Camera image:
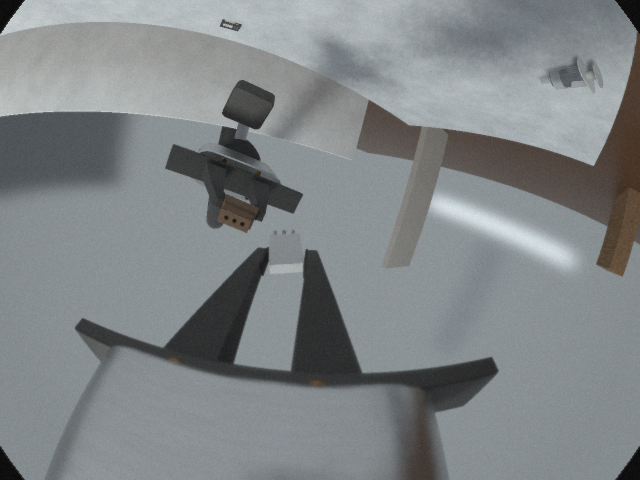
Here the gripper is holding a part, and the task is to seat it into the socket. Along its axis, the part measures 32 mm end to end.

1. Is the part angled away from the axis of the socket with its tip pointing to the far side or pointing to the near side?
near side

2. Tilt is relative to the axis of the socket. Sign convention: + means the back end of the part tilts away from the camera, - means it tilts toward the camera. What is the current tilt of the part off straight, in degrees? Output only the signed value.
+9

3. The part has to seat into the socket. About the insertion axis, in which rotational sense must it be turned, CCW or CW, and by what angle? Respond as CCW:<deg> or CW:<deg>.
CW:27

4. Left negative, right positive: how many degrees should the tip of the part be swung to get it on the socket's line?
3°
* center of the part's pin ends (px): (284, 231)
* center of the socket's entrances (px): (234, 220)
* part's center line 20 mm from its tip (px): (285, 252)
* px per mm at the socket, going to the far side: 1.6
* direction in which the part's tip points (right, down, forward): [-0.17, -0.57, 0.81]
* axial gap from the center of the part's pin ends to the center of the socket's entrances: 3.1 mm
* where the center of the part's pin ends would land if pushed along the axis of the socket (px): (284, 229)
